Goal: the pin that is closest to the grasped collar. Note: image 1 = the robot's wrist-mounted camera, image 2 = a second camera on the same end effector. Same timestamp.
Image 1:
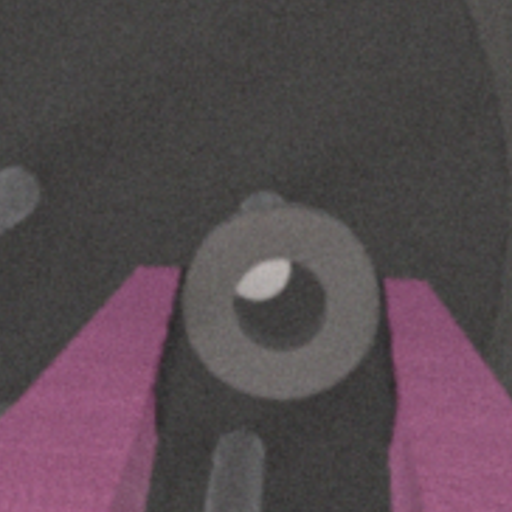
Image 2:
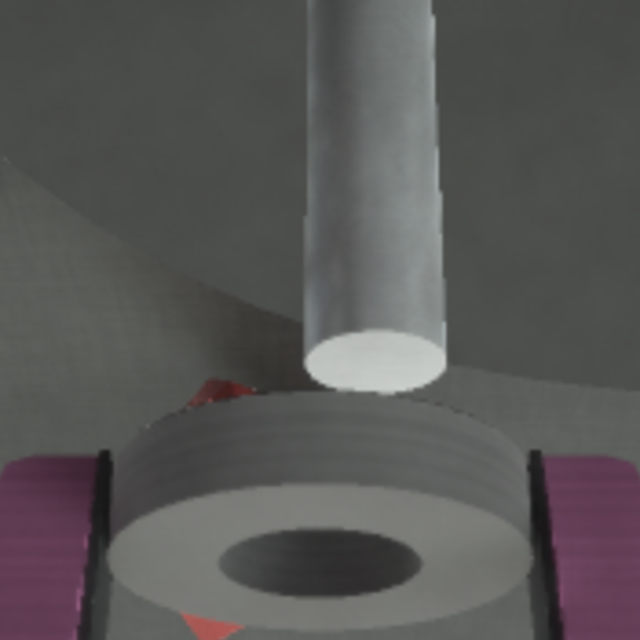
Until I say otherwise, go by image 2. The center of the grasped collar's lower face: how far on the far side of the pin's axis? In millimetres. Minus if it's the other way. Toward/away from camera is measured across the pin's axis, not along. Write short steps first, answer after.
Image 2: leading end at [320, 475], pin at [376, 363]
Image 1: leading end at [281, 295], pin at [257, 268]
Let g be the gap along the axis, d the offset away from image 2's camera, and s the offset to the right in image 2
s ≈ -3.9 mm
In image 2 it looks 7.4 mm out along the axis: 0.9 g + 0.44 d + 0.01 s = 7.4
In image 1 it looks 3.3 mm out along the axis: 0.23 g - 0.97 d + 0.12 s = 3.3
Solving: g = 9.1 mm, d = -1.7 mm
=> -1.7
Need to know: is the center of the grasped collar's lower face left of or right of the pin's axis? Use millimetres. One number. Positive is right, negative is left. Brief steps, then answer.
Leading end at [320, 475], pin at [376, 363]
Gap along the axis ≈ 9.1 mm
Pushed straight on, it lands at [320, 352]
Its miss has a component of 55.8 px left
Scale that way ≈ 14.37 px/mm
Offset = 55.8 / 14.37 = 3.9 mm
=> -3.9
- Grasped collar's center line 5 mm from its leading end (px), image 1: [280, 304]
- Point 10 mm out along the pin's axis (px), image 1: [254, 283]
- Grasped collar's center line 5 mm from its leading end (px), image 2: [320, 547]
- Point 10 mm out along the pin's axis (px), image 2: [378, 497]
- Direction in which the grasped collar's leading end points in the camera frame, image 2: [0.00, -0.86, 0.51]
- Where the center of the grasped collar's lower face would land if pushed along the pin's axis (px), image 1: [282, 280]
